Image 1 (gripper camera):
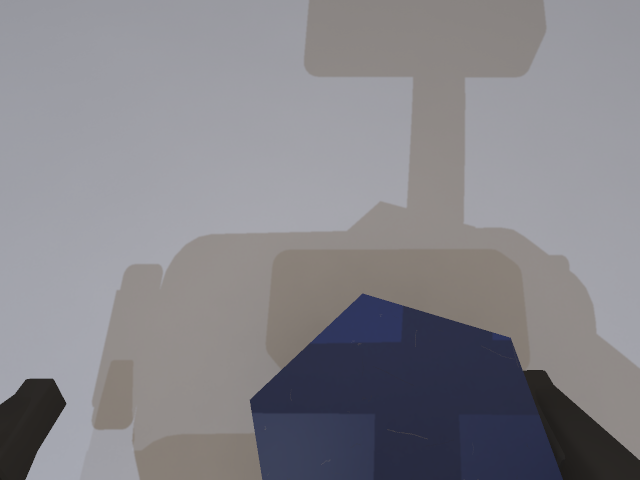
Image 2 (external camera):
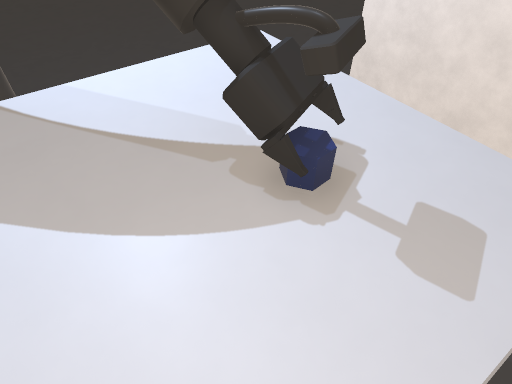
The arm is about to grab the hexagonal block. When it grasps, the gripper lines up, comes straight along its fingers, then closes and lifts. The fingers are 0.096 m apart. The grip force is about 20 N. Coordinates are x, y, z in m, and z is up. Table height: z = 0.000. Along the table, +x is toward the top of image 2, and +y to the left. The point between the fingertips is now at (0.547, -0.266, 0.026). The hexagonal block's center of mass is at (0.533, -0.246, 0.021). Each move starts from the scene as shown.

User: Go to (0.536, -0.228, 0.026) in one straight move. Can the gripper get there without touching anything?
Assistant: Yes.

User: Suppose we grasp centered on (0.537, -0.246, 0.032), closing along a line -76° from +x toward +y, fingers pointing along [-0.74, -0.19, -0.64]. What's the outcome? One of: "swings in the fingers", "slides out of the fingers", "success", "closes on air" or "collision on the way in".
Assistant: success

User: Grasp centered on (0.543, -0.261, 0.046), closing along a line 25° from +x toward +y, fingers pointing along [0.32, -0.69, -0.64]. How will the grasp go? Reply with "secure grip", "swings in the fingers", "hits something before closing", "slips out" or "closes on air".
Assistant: closes on air

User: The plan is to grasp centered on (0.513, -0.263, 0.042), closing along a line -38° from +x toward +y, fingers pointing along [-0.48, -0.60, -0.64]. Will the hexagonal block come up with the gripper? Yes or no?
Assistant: No

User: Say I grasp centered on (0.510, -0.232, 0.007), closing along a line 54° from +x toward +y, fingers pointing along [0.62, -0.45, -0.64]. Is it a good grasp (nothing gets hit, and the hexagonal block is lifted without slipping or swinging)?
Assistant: No

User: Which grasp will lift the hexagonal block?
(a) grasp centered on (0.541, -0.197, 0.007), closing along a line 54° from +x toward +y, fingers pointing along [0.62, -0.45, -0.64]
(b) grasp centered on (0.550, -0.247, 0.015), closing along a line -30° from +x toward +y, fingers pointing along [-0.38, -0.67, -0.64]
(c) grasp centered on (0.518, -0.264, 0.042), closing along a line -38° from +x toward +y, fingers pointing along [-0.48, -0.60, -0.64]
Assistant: (b)
